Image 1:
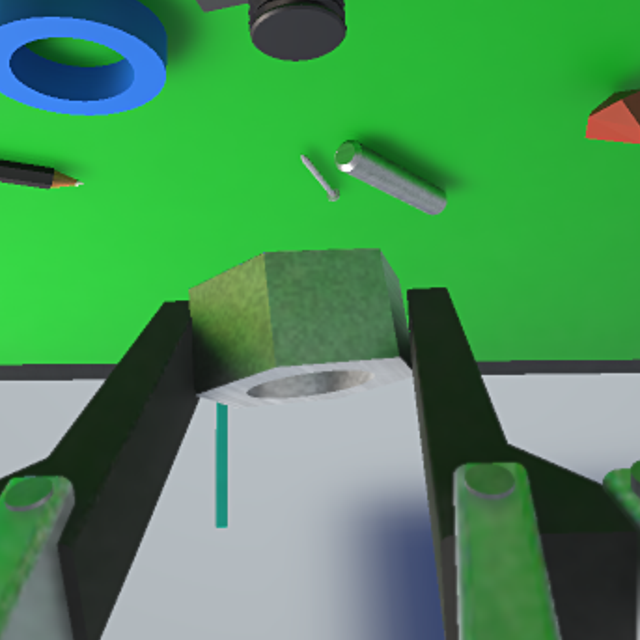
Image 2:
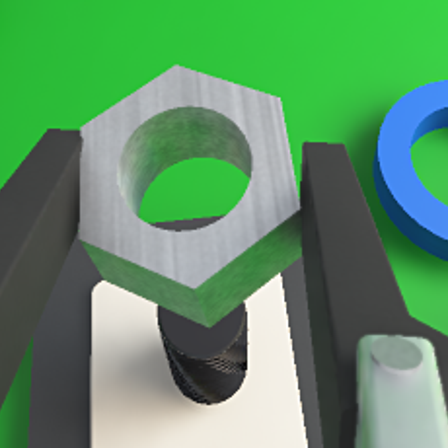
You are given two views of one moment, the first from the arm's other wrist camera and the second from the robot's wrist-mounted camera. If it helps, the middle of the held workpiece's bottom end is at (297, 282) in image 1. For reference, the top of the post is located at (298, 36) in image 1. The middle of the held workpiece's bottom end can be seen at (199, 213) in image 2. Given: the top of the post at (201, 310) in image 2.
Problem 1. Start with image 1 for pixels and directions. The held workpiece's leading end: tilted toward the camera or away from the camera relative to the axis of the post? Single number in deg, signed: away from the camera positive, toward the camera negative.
1
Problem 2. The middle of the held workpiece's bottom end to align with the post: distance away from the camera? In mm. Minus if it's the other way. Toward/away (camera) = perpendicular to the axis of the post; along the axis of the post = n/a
0.4
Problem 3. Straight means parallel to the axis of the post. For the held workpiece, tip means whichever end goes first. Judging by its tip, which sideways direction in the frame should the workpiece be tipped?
Right
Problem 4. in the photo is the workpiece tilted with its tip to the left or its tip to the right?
left
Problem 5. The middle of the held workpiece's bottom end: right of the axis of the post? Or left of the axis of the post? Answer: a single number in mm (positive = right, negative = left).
-2.3
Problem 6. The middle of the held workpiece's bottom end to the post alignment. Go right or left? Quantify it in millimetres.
2.3 mm right
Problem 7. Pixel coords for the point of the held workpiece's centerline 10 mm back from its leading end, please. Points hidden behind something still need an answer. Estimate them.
(305, 341)
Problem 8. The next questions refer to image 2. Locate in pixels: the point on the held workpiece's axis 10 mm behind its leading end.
(190, 186)
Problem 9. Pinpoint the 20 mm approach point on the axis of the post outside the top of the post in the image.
(196, 276)
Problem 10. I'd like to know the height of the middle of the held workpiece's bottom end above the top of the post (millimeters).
50.5
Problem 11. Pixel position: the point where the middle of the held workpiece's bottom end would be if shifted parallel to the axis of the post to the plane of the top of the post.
(211, 313)
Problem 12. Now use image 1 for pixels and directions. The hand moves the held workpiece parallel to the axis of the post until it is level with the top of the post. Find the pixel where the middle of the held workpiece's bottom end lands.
(286, 35)
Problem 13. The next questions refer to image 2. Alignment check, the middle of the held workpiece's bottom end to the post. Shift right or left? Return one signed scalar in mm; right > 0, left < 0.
-2.1
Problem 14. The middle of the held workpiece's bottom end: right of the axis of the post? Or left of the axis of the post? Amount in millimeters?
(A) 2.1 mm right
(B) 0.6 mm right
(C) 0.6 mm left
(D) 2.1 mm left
A
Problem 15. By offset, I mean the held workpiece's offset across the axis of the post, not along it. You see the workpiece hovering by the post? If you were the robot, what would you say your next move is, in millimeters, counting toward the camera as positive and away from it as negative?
-1.1 mm
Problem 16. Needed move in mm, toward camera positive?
-1.1 mm
